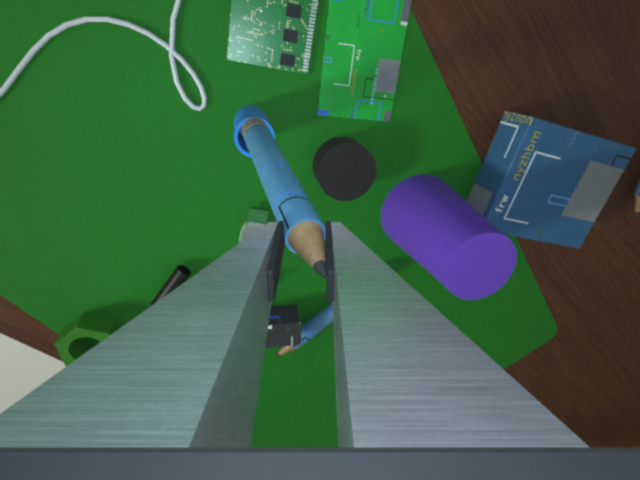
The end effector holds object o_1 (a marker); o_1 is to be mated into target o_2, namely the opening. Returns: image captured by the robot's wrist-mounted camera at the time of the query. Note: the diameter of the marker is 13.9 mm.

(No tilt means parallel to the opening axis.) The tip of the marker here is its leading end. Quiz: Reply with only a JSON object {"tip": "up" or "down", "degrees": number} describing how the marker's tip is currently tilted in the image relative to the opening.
{"tip": "up", "degrees": 9}

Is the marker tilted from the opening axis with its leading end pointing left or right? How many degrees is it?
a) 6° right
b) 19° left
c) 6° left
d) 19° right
c

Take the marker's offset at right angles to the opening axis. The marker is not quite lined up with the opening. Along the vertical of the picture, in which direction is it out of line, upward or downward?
Upward

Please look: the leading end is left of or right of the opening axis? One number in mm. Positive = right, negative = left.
-0.2
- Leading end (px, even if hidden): (254, 129)
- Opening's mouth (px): (254, 137)
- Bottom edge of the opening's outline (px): (255, 154)
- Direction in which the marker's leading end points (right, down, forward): [-0.29, -0.55, 0.78]

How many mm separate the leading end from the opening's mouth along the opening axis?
Hard to tell from nearly end-on: roughly 4 to 29 mm. A look from the side would settle it.
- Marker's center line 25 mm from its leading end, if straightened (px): (256, 138)
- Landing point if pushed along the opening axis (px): (253, 125)
